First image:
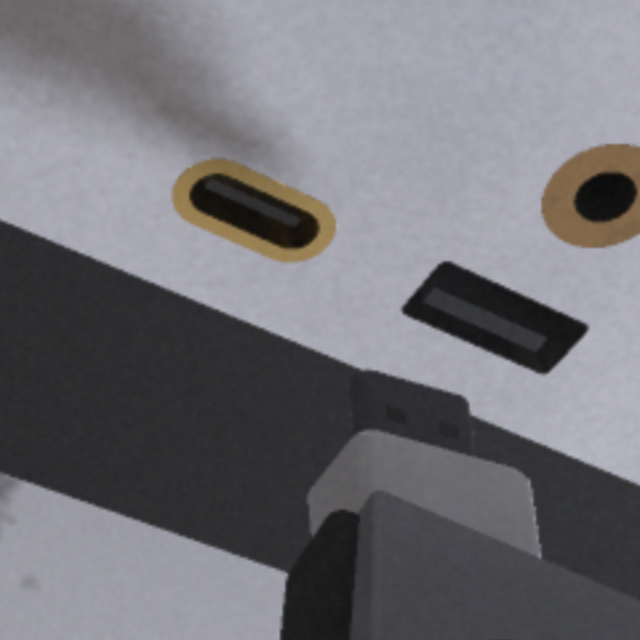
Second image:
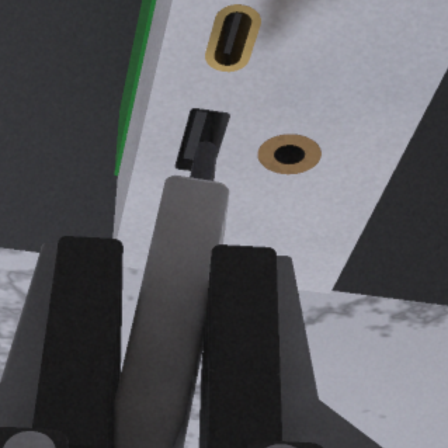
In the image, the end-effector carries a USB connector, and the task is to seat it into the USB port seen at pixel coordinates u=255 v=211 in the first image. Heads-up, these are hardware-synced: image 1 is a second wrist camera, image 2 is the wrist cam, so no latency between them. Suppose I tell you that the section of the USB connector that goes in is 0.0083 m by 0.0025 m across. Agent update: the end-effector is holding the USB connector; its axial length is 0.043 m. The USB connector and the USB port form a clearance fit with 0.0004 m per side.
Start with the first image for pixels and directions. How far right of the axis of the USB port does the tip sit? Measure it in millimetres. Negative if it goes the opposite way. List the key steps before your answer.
Tip at (408, 391), USB port at (255, 211)
Gap along the axis ≈ 10.2 mm
Pushed straight in, it lands at (382, 281)
Its miss has a component of 109.5 px right
Scale that way ≈ 15.86 px/mm
Offset = 109.5 / 15.86 = 6.9 mm
Final answer: 6.9
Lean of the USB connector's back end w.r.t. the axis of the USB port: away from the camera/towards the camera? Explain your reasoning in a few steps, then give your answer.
Tip at (408, 391)
10 mm back along its center line: (423, 522)
If it were straight, that would be at (435, 509)
The difference has a component of 11.8 px away from the camera
At about 11.31 px/mm, that's 11.8 / 11.31 = 1.0 mm
Its back end leans asin(1.0 / 10) = 6° that way, so its tip points towards the camera
Final answer: Away
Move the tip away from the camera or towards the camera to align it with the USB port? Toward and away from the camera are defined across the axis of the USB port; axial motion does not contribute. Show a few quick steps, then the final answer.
The first image: tip at (408, 391), USB port at (255, 211)
The second image: tip at (205, 162), USB port at (232, 39)
Let g be the gap along the axis, d the offset away from the first image's camera, and s the offset to the right in the first image
s ≈ 6.9 mm
In the first image it looks 12.3 mm out along the axis: 0.65 g + 0.76 d - 0.03 s = 12.3
In the second image it looks -2.8 mm across the axis (right is positive): -0.84 d + 0.54 s = -2.8
Solving: g = 10.2 mm, d = 7.8 mm
Final answer: Towards
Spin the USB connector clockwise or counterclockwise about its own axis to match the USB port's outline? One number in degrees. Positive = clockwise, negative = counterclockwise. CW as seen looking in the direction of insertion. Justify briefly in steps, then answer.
Across its tip, its midline runs from (349, 375) to (465, 408)
Matched to the USB port, that would run from (354, 369) to (460, 413)
So it's rolled about 8° counterclockwise
Final answer: 8
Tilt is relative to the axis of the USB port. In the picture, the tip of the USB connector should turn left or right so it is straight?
left
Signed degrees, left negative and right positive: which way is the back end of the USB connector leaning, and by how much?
-5°
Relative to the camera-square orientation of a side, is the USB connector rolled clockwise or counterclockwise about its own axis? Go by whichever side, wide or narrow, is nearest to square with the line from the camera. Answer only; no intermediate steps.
Clockwise
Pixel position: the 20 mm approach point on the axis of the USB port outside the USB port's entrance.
(299, 441)
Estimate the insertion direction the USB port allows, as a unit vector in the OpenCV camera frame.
[-0.17, -0.79, 0.59]
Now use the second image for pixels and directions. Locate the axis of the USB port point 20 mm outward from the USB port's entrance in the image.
(229, 177)
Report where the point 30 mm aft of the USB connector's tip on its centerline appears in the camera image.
(159, 379)
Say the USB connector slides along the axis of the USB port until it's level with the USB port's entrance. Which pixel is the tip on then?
(208, 96)
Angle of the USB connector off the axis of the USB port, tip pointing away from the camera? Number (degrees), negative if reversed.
1
